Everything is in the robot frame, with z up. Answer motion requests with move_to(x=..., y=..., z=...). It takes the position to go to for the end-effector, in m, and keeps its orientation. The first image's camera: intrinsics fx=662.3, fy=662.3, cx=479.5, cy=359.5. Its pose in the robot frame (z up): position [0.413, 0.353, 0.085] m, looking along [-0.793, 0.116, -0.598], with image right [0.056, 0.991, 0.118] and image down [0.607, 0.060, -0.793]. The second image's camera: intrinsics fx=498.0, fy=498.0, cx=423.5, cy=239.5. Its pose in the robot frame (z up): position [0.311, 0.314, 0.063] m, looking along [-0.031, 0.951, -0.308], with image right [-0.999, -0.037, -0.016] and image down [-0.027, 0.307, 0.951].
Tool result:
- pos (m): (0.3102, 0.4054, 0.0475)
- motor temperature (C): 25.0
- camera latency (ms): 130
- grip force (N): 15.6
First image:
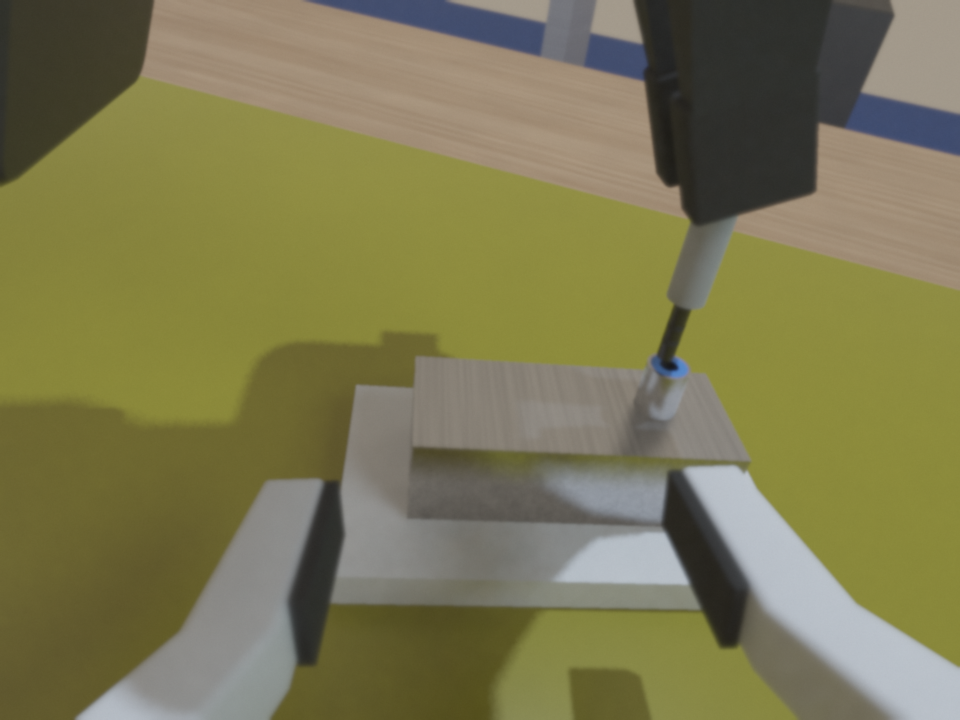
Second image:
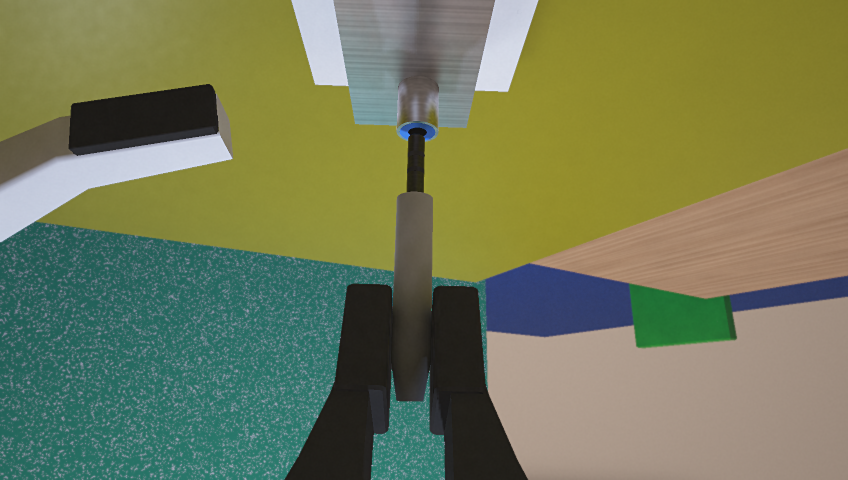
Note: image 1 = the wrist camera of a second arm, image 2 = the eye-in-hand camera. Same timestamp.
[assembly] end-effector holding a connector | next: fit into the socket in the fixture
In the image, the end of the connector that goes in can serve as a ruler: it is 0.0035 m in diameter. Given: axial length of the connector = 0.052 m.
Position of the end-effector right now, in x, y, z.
(0.3102, 0.4054, 0.0475)
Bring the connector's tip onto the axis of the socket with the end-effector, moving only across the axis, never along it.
move_to(x=0.3100, y=0.4070, z=0.0475)
